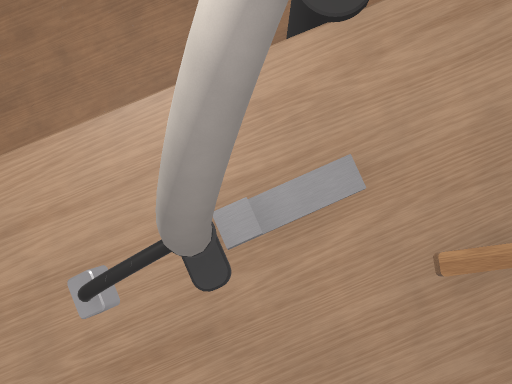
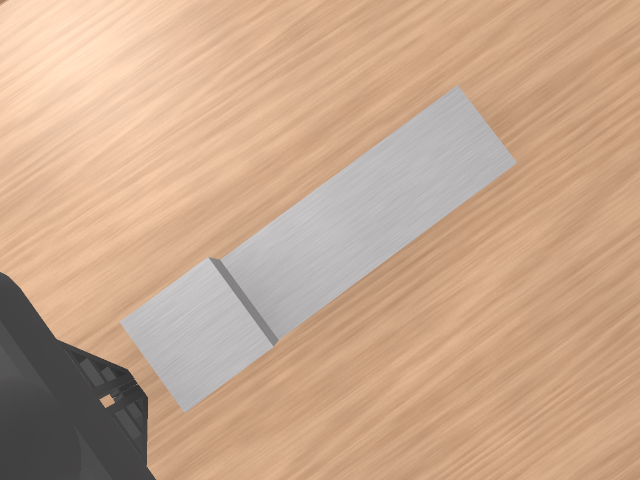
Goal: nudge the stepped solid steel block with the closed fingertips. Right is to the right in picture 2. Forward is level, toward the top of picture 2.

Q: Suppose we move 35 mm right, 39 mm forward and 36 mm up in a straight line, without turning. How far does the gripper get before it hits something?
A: About 22 mm
